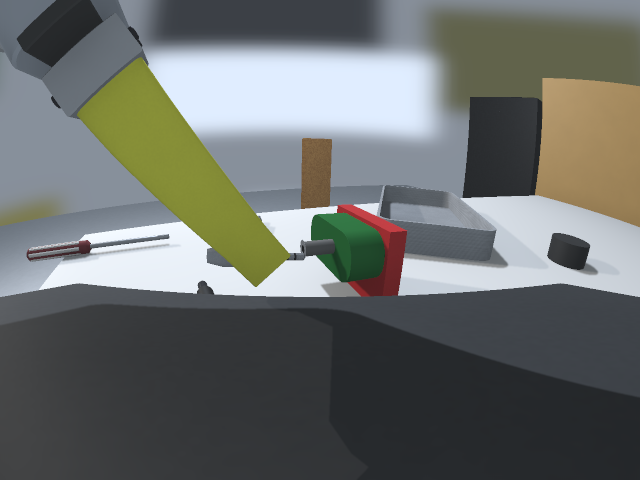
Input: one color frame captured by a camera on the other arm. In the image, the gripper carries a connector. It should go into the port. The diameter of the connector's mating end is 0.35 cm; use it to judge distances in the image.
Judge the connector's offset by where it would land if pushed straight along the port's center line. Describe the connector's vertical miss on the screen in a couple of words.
Too far down
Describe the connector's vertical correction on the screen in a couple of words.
Move it up
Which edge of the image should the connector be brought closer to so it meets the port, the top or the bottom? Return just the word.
top
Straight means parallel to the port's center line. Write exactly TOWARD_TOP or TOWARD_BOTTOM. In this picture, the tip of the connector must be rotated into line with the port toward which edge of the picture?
TOWARD_TOP
